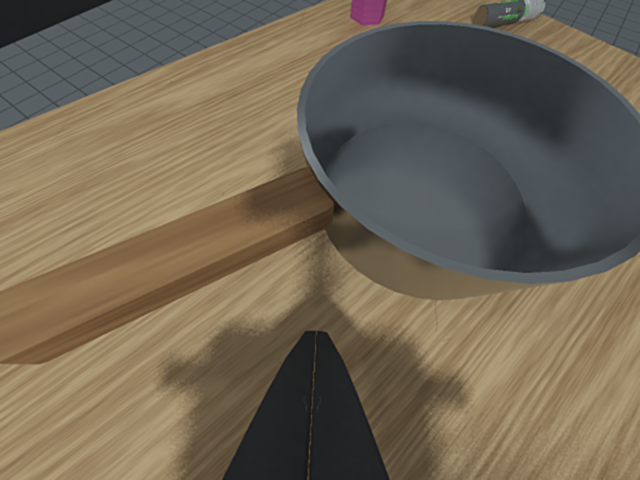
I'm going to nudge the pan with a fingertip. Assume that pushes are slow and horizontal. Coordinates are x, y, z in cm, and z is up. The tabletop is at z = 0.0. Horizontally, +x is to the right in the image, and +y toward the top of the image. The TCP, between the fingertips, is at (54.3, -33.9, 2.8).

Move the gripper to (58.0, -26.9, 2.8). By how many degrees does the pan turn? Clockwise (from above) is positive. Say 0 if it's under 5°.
7
